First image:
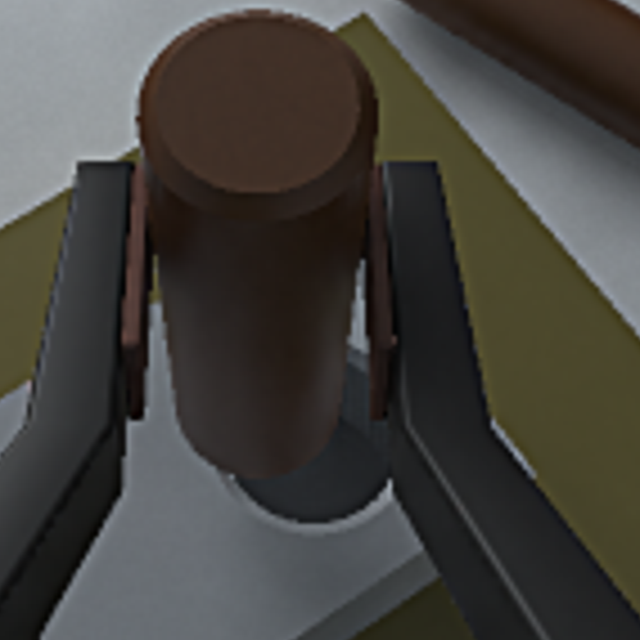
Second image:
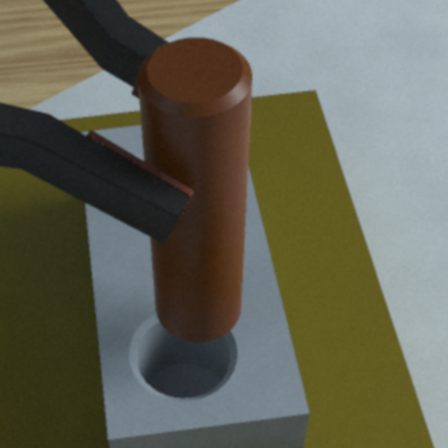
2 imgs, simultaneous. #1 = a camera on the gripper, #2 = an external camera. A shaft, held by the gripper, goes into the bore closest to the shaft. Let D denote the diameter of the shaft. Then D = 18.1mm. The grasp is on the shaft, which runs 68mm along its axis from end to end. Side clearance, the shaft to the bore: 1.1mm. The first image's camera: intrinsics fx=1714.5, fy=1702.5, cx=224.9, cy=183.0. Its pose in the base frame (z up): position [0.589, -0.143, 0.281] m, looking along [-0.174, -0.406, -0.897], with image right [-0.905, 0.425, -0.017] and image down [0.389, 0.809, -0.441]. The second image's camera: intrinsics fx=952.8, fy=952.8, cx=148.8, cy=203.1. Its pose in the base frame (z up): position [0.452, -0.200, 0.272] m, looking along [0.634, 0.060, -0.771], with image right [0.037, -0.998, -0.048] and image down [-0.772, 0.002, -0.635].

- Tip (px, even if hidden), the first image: [257, 402]
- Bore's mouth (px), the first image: [312, 433]
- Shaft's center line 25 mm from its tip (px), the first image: [257, 318]
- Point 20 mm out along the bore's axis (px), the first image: [318, 373]
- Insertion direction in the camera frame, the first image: [0.02, 0.44, 0.90]
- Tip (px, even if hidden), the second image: [198, 309]
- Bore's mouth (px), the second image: [183, 352]
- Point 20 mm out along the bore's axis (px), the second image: [181, 300]
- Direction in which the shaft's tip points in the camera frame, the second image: [0.05, 0.64, 0.77]
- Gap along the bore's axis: 9 mm
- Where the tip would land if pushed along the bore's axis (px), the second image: [198, 331]
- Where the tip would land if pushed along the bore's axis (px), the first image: [257, 427]

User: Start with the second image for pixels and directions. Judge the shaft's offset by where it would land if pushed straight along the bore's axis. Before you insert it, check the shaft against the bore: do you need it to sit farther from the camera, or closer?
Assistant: Closer

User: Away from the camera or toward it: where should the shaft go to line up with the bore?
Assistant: Toward it

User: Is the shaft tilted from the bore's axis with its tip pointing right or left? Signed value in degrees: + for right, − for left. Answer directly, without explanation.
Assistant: 0

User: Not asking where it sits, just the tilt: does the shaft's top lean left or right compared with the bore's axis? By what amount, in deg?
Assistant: 0 deg

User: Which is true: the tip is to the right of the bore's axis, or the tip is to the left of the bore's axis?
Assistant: Right
